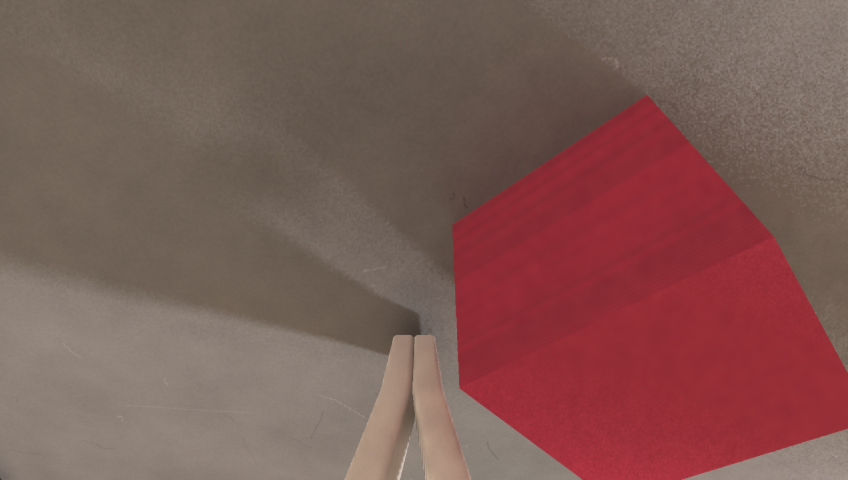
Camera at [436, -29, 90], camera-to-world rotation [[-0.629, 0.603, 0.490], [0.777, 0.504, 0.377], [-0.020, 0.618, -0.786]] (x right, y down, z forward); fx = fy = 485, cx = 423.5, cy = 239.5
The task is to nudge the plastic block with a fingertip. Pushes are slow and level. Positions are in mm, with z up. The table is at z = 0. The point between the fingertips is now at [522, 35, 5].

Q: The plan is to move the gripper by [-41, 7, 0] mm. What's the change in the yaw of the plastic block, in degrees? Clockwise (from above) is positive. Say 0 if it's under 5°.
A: 0

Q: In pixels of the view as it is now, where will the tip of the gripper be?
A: [546, 283]

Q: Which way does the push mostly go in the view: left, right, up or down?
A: right

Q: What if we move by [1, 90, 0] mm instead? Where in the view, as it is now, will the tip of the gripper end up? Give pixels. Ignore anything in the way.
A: [619, 465]

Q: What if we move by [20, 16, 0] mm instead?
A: [414, 408]
